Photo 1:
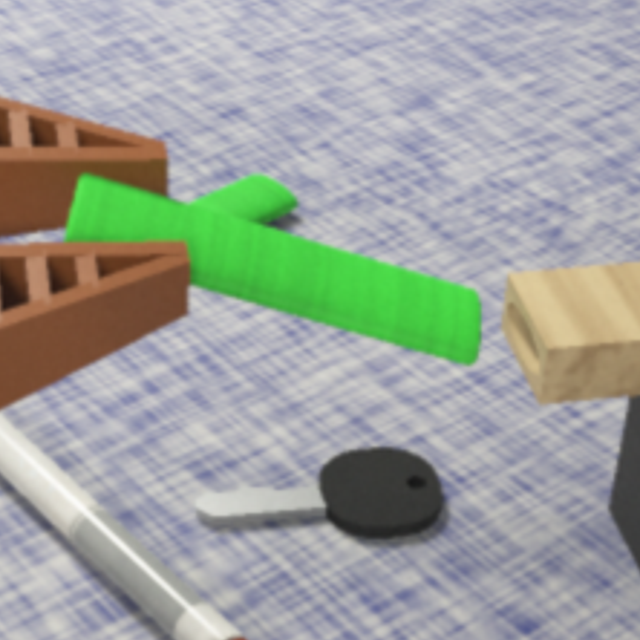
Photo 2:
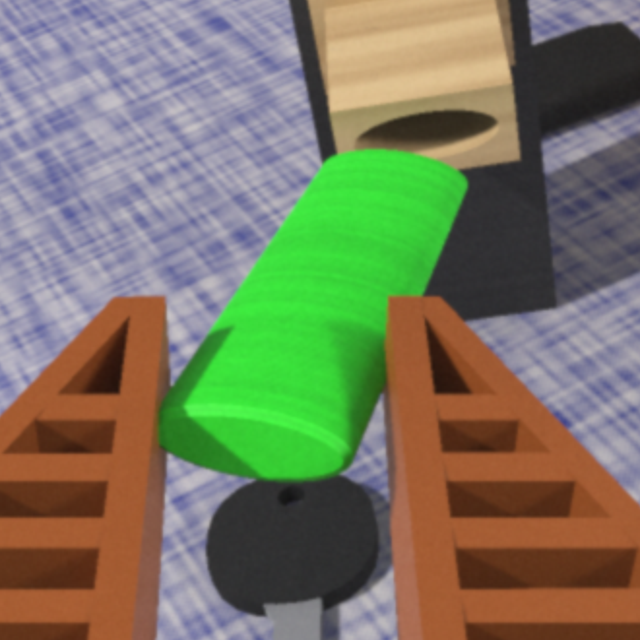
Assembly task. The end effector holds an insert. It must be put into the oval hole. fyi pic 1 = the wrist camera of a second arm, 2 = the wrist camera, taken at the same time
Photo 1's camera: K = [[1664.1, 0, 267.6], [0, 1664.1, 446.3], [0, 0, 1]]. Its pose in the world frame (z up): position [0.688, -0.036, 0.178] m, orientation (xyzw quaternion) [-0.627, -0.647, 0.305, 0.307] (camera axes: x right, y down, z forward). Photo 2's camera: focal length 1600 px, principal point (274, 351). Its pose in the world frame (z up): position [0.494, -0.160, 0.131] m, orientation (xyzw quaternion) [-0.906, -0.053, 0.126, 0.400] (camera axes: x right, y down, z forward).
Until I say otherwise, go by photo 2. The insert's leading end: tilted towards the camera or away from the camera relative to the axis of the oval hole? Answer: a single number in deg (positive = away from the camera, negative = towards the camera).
17.6
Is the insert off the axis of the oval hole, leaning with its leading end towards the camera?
no
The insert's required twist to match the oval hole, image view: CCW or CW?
CCW
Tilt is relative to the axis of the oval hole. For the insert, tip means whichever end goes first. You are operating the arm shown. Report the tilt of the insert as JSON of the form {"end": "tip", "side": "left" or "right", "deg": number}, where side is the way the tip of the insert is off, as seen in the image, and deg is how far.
{"end": "tip", "side": "right", "deg": 11.5}
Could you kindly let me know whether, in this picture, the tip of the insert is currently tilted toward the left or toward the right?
The tip is tilted toward the right.
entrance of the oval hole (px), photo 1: (523, 337)
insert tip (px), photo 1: (475, 328)
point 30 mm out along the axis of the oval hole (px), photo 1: (347, 354)
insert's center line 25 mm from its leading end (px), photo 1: (336, 287)
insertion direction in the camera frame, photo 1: [0.98, -0.10, 0.15]
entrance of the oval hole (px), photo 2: (425, 136)
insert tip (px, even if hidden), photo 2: (394, 175)
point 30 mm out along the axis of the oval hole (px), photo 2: (445, 288)
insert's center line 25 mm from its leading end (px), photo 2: (354, 250)
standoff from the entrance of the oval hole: 7.0 mm
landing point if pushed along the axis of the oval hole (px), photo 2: (391, 143)
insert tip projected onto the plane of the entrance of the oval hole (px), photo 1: (515, 324)
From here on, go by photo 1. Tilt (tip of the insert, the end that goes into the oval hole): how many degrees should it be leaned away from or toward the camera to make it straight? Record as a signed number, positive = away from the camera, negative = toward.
-1.6°
